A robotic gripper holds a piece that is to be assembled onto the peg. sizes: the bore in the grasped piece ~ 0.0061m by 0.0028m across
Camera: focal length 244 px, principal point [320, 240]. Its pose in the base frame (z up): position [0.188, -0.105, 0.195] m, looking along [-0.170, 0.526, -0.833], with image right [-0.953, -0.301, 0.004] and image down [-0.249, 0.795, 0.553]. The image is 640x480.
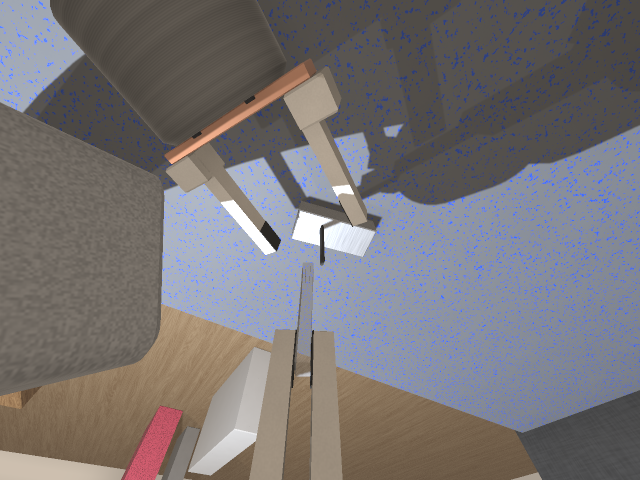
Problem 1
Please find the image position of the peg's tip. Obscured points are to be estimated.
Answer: [322, 263]
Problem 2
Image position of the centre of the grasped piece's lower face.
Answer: [308, 268]
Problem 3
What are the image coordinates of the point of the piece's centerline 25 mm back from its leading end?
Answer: [306, 297]
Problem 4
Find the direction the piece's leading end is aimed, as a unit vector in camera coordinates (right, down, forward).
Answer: [0.00, -0.55, 0.83]
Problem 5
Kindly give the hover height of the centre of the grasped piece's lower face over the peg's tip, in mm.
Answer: 7.6
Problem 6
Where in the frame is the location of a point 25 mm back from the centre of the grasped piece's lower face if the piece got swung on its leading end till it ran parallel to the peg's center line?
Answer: [306, 297]
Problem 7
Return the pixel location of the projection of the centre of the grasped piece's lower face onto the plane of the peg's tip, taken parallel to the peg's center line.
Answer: [308, 260]
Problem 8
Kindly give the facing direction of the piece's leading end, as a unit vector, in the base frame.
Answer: [0.00, 0.00, -1.00]
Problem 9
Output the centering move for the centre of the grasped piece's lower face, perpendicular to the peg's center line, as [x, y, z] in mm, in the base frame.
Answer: [-9.5, -0.8, 0.0]
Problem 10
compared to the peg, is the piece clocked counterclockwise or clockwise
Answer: counterclockwise
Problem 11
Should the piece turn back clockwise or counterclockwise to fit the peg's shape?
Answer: clockwise
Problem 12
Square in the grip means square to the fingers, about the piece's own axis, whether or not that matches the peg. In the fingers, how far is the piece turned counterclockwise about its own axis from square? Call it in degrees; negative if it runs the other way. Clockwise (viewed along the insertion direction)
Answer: 3
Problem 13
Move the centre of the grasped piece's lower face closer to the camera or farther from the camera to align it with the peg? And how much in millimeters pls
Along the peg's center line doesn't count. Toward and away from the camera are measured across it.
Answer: 1.9 mm farther
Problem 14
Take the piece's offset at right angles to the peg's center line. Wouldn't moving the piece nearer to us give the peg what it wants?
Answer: No
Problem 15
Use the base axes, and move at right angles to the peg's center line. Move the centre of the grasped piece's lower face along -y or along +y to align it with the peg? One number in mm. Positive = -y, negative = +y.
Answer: 0.8
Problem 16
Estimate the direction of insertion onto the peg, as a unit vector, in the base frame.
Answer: [0.00, 0.00, -1.00]
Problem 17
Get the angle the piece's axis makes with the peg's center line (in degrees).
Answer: 0
